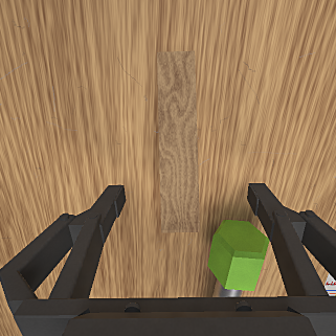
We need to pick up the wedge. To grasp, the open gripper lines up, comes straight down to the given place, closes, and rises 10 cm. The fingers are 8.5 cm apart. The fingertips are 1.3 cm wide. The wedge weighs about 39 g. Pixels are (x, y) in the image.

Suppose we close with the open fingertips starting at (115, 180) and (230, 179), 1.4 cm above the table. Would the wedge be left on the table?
No
